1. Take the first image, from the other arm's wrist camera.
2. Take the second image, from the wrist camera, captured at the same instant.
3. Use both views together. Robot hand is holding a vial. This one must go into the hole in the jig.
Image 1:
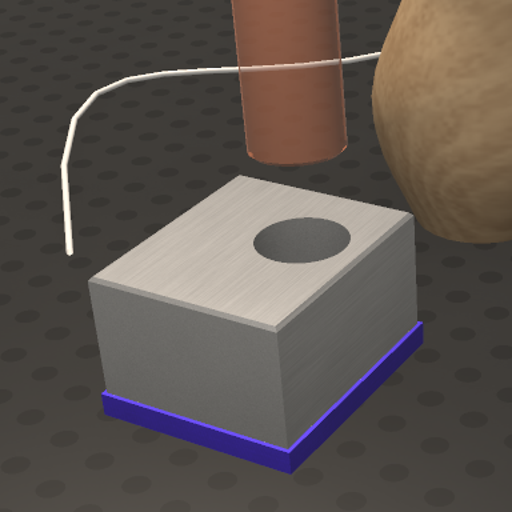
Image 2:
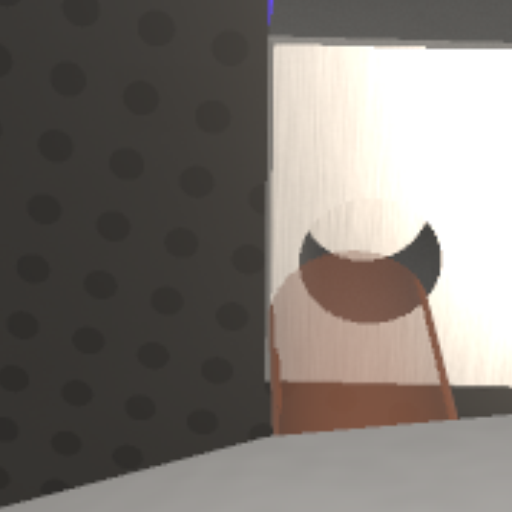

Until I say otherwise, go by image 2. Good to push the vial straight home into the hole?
No. Tilt the vial's tail end 3° to the left and 5° nearer to the camera, pivoting on its tip. Shift the vial 3.7 mm to the right and 5.6 mm further from the camera. Then push it straight in.

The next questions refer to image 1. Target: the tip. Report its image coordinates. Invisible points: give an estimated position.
[297, 151]

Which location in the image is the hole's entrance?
[302, 239]

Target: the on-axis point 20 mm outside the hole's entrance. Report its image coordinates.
[295, 162]

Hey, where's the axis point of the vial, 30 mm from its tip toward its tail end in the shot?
[285, 16]

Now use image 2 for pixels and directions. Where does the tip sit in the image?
[348, 315]

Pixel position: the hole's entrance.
[370, 262]

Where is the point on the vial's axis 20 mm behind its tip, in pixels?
[362, 408]

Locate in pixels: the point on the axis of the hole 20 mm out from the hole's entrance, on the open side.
[375, 327]

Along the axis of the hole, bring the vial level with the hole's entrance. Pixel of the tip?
[345, 233]

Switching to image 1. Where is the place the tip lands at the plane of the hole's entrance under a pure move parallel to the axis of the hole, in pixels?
[305, 253]

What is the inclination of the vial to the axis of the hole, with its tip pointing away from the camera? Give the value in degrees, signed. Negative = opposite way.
-6

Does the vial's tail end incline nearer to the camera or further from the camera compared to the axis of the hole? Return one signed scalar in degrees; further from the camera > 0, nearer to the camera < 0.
6
